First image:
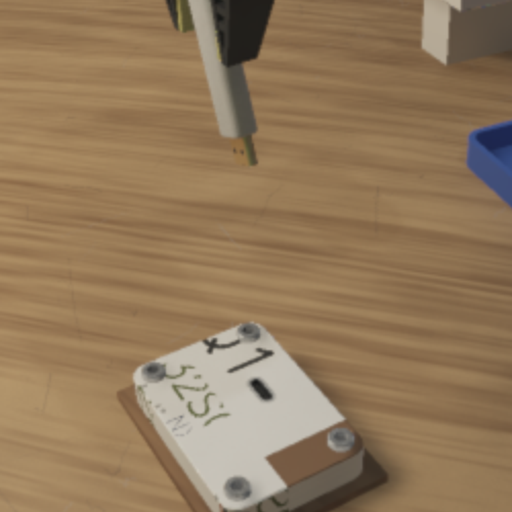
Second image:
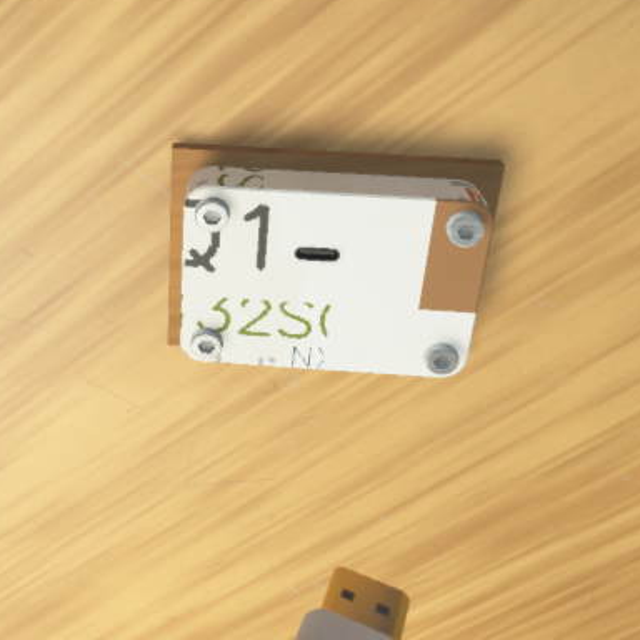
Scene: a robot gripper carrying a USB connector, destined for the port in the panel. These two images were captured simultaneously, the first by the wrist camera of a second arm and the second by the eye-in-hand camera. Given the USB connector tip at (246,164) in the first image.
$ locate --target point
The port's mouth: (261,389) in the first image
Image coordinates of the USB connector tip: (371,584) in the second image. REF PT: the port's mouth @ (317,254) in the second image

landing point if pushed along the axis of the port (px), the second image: (316,254)
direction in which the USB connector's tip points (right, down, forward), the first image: [0.21, 0.91, 0.37]
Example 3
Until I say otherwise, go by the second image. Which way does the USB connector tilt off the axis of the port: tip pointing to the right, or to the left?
right
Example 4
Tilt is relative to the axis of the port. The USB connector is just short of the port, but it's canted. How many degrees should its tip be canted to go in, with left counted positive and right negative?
+21°
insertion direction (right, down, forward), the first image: [0.02, 0.75, 0.66]
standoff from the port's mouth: 70.6 mm
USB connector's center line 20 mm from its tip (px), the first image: (226,76)
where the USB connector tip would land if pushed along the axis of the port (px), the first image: (261,389)
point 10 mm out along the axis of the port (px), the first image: (259,362)
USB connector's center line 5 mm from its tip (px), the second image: (359,624)
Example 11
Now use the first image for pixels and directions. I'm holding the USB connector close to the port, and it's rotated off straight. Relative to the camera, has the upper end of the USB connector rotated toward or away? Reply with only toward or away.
away
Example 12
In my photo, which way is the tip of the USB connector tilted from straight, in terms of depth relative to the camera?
Toward the camera
